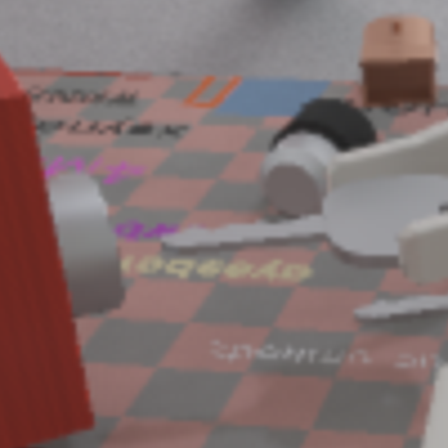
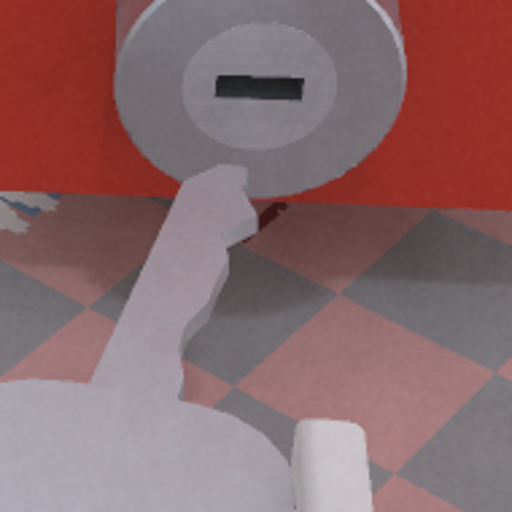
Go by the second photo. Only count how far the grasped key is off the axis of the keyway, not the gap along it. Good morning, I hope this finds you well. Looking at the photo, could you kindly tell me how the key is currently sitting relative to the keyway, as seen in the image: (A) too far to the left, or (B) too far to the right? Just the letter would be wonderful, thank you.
A
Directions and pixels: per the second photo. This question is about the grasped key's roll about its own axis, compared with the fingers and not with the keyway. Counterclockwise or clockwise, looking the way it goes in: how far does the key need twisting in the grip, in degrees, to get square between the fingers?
clockwise, 5 degrees
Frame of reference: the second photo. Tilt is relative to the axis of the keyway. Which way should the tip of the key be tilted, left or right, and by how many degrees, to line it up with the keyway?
Left, 16 degrees
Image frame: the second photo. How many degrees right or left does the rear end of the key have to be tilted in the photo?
16° right.
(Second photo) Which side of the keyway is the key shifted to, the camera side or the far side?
The far side, 1.8 mm.
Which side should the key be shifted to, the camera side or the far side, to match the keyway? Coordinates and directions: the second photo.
The camera side, 1.8 mm.
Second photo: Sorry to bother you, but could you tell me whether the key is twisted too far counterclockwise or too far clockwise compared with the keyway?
Counterclockwise
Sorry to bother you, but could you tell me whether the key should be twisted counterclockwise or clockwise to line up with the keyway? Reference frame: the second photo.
Clockwise
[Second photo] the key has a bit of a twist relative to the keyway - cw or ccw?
ccw
